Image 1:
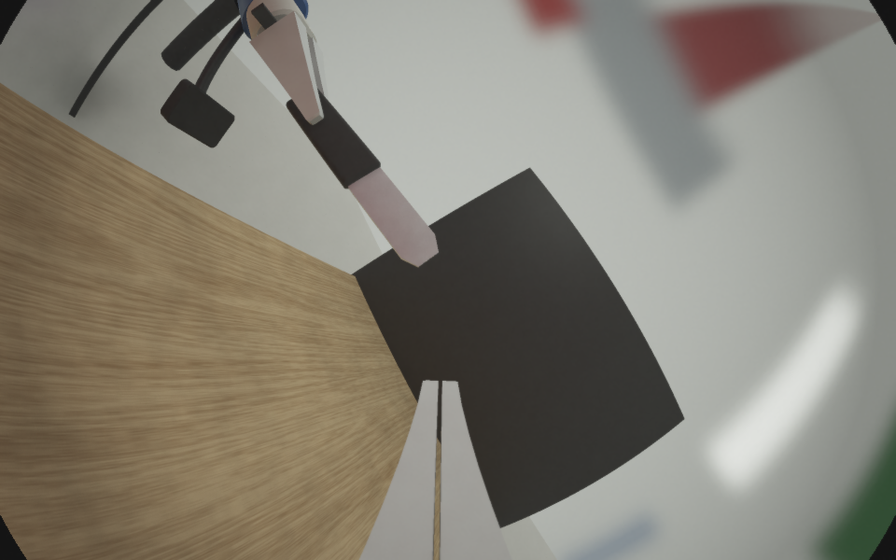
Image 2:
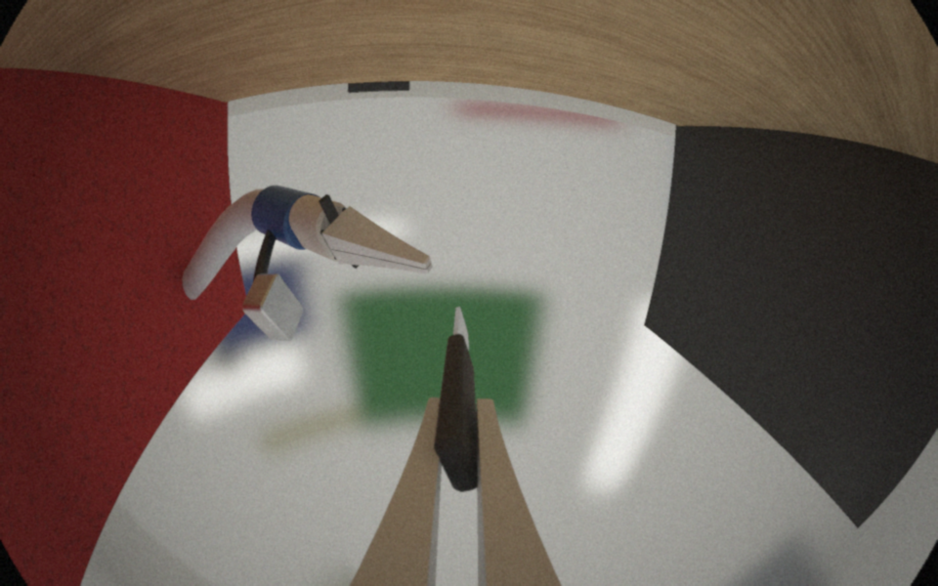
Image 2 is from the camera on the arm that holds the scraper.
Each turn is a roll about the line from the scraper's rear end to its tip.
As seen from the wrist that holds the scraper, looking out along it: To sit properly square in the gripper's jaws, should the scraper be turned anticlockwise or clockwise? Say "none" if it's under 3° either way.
clockwise
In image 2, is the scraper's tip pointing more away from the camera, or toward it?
away
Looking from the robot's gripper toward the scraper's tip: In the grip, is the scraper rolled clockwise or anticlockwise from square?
anticlockwise
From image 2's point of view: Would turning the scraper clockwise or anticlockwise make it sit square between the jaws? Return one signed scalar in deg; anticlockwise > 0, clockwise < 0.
-18
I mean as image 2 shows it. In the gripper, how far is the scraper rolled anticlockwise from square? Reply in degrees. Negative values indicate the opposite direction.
18
